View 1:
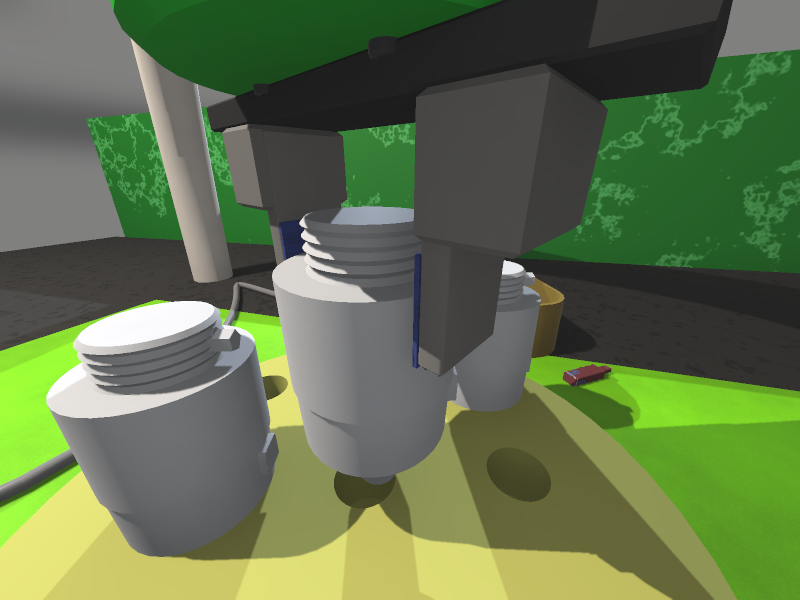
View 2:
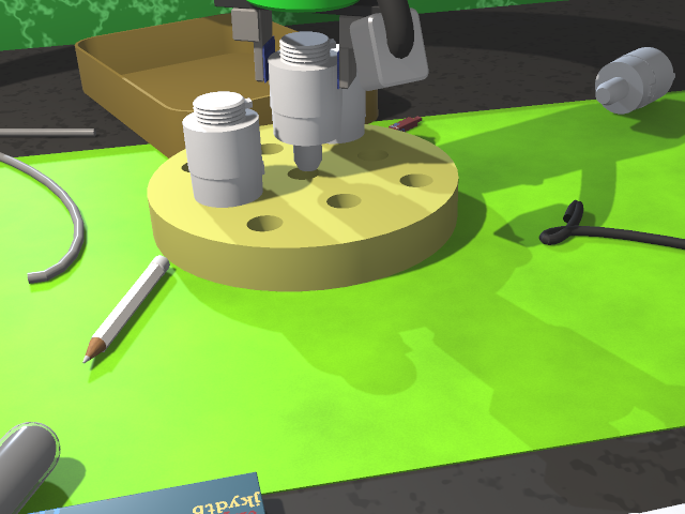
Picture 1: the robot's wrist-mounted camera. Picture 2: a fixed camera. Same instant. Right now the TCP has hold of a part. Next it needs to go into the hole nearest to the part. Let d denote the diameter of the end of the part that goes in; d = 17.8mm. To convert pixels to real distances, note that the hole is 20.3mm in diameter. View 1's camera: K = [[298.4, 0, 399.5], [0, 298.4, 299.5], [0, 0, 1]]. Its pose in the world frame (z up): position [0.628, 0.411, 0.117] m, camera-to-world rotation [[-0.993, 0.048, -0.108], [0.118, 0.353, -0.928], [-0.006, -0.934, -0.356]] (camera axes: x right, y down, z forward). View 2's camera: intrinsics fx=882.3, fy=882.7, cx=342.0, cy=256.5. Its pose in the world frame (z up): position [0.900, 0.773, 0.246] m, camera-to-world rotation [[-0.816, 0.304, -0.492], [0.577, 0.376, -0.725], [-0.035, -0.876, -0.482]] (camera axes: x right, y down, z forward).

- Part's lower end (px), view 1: x=378, y=466
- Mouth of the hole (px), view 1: x=364, y=477
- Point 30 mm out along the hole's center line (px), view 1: x=360, y=404
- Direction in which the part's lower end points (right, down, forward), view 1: [0.00, 0.91, 0.41]
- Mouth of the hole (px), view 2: x=303, y=173
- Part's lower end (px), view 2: x=308, y=167
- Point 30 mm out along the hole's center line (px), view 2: x=300, y=127
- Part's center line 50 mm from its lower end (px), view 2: x=306, y=91
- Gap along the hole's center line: 2.3 mm
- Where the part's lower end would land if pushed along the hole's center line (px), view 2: x=308, y=170
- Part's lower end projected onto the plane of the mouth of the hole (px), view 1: x=378, y=471
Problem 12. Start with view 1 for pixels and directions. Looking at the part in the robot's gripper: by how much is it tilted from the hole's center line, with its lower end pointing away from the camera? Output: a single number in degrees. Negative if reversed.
3
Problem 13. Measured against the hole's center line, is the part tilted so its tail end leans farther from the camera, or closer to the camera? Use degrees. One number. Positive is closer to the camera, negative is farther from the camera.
3
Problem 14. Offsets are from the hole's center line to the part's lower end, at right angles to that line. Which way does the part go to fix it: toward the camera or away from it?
Toward the camera, 1.6 mm.
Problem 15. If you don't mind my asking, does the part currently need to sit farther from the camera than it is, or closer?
closer
